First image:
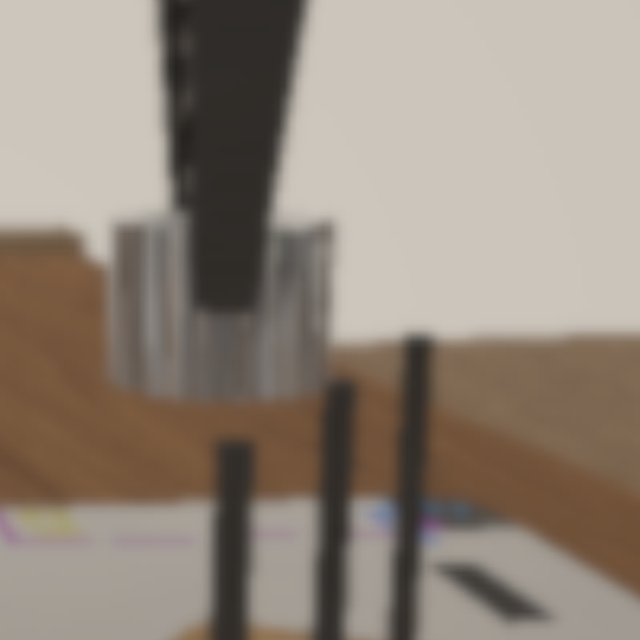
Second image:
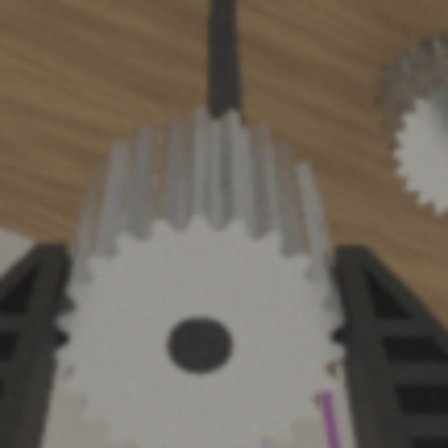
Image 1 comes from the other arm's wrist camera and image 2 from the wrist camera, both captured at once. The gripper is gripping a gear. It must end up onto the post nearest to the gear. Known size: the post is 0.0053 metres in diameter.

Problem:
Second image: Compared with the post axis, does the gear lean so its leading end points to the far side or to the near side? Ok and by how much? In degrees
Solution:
0 degrees

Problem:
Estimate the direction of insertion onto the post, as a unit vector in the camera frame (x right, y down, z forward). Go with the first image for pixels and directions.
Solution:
[0.00, 0.98, 0.21]

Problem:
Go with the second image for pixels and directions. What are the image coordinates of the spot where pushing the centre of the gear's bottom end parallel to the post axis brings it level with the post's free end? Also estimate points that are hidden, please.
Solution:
(202, 175)

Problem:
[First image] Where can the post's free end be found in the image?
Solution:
(235, 441)

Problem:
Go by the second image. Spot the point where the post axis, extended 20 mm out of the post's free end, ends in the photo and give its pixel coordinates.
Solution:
(232, 304)

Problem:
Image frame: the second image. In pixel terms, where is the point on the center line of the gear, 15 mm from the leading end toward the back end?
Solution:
(200, 303)

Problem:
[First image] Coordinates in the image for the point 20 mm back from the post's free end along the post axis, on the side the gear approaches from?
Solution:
(240, 291)

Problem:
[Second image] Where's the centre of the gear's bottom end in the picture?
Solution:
(201, 216)

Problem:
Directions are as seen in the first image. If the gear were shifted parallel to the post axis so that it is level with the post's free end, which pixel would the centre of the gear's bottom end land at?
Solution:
(214, 446)

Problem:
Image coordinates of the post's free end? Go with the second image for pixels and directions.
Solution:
(228, 197)

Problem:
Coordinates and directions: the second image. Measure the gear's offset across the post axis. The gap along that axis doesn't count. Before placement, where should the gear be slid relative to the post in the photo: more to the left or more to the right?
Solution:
It should be slid more to the right.

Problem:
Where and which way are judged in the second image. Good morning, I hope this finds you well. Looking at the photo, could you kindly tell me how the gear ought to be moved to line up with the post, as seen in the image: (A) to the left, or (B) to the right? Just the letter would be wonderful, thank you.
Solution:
B

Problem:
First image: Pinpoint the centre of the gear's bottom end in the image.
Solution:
(216, 381)

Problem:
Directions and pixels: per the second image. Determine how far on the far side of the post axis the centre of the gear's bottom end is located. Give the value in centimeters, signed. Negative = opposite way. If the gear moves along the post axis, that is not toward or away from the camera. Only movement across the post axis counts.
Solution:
-0.3

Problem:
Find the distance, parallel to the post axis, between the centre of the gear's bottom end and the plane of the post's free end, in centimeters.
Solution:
0.9 cm

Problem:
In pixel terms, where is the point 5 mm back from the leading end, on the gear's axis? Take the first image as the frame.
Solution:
(218, 343)
